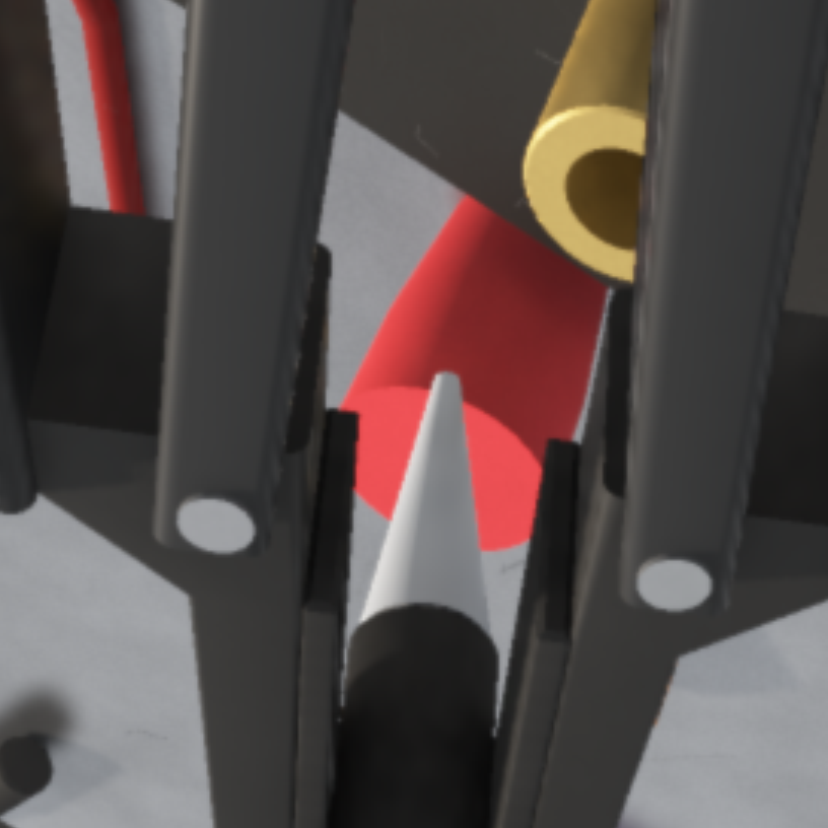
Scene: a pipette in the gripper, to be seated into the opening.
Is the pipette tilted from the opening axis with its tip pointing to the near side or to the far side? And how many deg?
far side, 8°
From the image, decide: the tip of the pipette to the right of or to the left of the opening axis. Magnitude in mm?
left, 9 mm
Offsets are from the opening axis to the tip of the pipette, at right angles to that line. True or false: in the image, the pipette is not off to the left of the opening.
False
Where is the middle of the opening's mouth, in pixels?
(625, 201)
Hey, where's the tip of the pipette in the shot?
(447, 381)
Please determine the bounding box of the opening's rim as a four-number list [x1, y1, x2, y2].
[564, 147, 685, 251]
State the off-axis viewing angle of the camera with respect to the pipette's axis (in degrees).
44°
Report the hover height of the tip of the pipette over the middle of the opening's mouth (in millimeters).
27 mm
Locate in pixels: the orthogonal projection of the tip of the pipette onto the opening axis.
(541, 415)
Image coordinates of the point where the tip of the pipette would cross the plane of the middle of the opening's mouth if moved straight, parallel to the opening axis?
(536, 169)
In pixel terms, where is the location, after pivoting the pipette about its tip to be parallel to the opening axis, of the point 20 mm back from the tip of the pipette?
(375, 552)
